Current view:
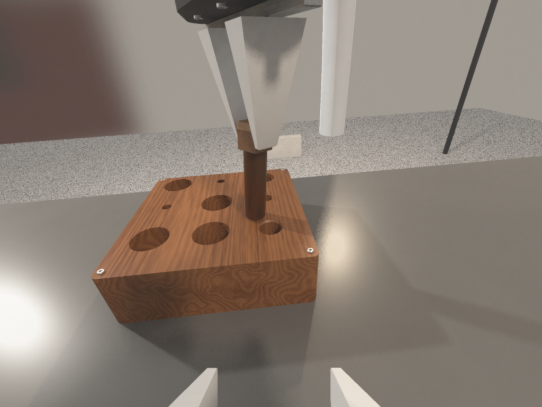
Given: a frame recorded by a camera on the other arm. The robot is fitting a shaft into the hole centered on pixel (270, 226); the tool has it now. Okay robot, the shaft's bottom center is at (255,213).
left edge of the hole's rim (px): (259,227)
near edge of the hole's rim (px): (271,233)
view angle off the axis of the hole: 54°
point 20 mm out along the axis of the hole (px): (269,205)
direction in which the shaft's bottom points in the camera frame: [-0.04, 0.78, 0.62]
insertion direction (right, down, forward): [0.05, 0.86, 0.51]
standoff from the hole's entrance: 3.0 mm
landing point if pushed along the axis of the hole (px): (255,216)

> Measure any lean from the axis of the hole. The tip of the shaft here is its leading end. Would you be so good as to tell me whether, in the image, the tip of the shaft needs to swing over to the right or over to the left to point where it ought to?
It needs to swing 5° over to the right.

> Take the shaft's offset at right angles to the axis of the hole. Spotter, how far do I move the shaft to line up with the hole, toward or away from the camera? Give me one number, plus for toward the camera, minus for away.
+16.3 mm

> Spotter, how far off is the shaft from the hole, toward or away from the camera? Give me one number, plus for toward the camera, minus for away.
-16.3 mm

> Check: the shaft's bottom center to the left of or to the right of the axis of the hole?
left

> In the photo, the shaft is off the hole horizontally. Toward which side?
The left side

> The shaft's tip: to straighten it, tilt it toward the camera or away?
Toward, by 8°.

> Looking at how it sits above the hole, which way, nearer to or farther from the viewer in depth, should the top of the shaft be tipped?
Away from the viewer
